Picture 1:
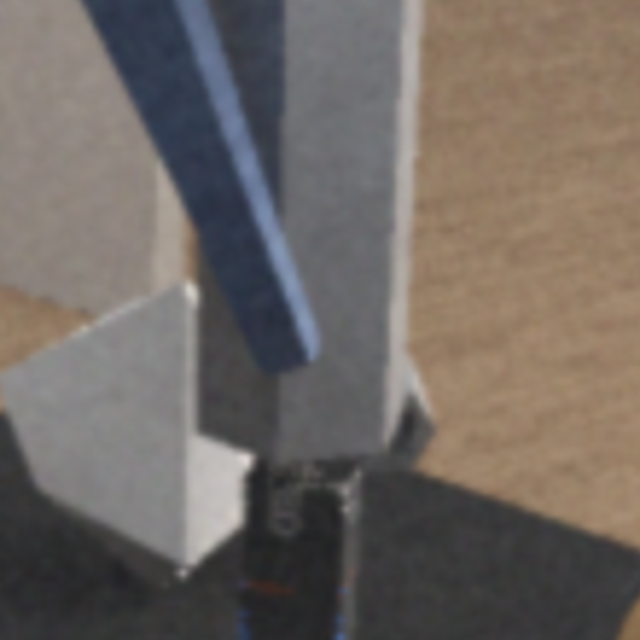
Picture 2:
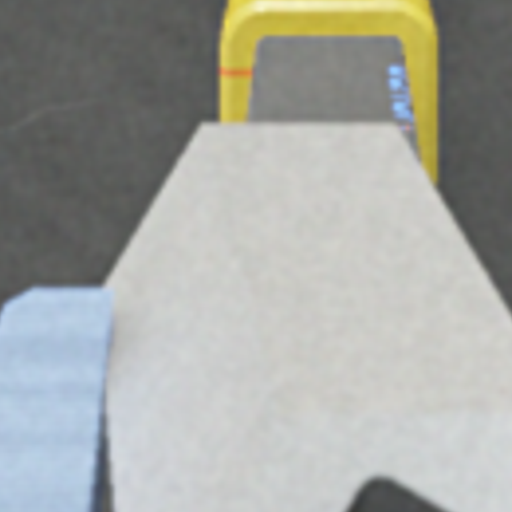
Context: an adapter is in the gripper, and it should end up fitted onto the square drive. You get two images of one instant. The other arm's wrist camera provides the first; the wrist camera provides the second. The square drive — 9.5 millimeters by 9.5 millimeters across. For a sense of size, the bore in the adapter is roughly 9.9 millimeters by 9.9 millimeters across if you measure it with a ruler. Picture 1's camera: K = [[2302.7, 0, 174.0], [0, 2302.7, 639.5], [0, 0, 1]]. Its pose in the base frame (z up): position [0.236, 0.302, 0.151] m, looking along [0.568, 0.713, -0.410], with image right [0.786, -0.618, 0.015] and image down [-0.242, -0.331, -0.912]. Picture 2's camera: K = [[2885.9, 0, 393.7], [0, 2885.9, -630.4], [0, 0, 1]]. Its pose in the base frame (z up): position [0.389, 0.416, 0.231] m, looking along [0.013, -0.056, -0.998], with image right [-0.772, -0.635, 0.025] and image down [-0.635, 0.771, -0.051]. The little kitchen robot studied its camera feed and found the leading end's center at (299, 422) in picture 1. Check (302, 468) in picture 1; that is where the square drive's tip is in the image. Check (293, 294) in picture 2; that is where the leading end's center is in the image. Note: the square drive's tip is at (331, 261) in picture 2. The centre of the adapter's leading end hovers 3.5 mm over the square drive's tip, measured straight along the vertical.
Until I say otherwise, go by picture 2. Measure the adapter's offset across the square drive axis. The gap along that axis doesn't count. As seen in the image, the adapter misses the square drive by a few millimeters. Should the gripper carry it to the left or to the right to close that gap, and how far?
To the right, 2 mm
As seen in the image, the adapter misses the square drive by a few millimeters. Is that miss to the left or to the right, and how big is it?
To the left, 2 mm
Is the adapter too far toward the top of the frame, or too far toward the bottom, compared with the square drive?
Too far toward the bottom
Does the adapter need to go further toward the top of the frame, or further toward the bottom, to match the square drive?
Further toward the top
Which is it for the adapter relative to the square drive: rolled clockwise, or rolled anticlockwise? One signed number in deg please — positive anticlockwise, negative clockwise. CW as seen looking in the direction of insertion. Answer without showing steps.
-32
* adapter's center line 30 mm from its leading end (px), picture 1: (307, 89)
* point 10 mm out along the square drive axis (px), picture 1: (307, 359)
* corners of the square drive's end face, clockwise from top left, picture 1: (259, 446), (363, 455), (347, 490), (239, 481)
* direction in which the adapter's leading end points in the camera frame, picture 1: [0.01, 0.87, 0.50]
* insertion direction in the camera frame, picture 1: [-0.02, 0.91, 0.41]
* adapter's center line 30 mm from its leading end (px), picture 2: (361, 496)
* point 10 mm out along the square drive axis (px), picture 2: (331, 315)
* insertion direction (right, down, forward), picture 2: [-0.03, 0.05, 1.00]
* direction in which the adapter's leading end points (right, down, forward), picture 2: [-0.12, 0.05, 0.99]
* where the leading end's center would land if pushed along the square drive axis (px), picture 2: (294, 276)
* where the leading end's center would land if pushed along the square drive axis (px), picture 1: (298, 460)
